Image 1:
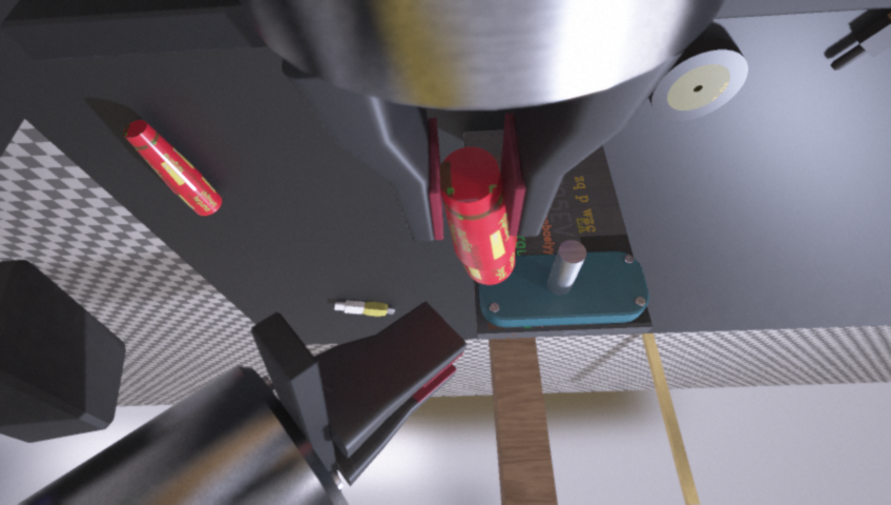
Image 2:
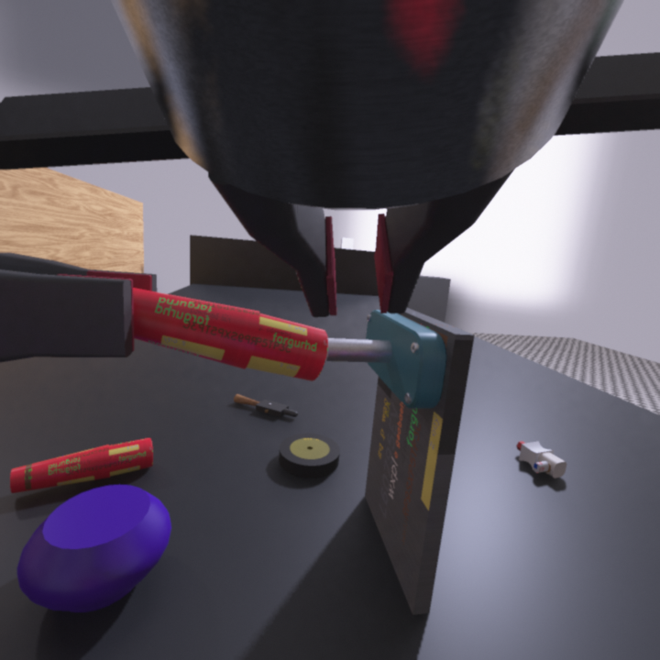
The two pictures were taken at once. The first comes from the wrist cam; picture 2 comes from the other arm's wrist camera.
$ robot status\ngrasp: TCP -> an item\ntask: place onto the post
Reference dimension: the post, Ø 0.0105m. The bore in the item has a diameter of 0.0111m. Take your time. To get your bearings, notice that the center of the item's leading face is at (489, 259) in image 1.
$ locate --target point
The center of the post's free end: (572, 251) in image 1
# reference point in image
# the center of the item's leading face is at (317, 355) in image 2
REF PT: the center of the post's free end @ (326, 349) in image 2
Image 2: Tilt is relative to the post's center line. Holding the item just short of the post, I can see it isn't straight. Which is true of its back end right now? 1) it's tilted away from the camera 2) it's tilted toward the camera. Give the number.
2

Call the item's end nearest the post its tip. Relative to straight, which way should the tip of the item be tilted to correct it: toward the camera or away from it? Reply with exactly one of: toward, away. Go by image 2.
toward

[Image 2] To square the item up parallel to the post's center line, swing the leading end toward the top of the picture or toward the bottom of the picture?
up

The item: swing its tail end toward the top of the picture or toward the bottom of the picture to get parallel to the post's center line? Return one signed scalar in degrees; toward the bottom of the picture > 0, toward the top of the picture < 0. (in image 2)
+11

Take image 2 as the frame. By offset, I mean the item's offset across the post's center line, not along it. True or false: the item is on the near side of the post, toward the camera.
True

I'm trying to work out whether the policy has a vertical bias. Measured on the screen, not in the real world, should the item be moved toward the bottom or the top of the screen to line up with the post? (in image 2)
Top

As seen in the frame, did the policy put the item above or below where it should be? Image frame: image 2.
Below
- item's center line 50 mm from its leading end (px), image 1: (477, 209)
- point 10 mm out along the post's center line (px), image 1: (578, 238)
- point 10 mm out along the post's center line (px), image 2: (304, 348)
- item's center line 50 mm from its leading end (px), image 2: (168, 320)
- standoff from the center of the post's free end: 9 mm
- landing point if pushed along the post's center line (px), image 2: (342, 356)
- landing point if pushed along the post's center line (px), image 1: (488, 271)
